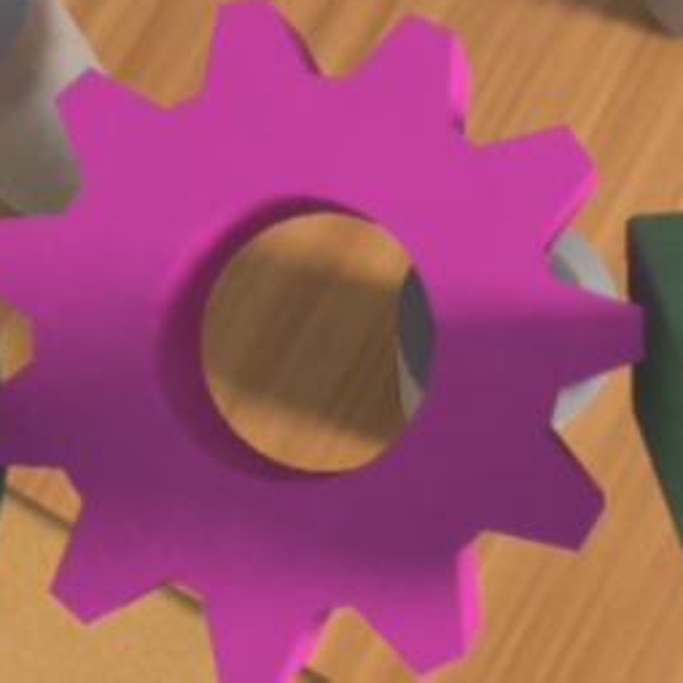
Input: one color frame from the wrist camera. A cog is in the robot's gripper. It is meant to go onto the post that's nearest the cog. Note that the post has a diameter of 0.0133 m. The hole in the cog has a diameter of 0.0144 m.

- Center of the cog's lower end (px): x=326, y=341
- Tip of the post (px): x=509, y=316
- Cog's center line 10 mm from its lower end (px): x=304, y=338
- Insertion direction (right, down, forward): [0.04, 0.25, 0.97]
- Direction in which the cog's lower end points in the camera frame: [0.12, 0.17, 0.98]
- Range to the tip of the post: 13.8 cm

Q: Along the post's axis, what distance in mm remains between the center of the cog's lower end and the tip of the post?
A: Unclear from nearly end-on: probably 0 to 5 mm. A side view would help.
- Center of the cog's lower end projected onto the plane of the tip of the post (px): x=328, y=346

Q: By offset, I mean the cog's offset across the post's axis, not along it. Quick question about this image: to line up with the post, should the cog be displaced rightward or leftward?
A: It should be displaced rightward.

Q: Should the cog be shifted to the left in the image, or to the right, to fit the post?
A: It should be shifted to the right.

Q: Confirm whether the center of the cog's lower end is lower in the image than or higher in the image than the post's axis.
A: Lower

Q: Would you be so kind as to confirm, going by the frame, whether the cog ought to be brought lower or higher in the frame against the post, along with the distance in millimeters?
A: Higher, 2 mm

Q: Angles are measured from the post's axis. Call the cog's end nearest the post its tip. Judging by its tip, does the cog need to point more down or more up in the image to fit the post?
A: down

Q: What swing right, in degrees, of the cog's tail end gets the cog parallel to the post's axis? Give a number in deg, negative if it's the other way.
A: 5

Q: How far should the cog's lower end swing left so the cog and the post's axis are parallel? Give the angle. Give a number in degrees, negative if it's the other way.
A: 5
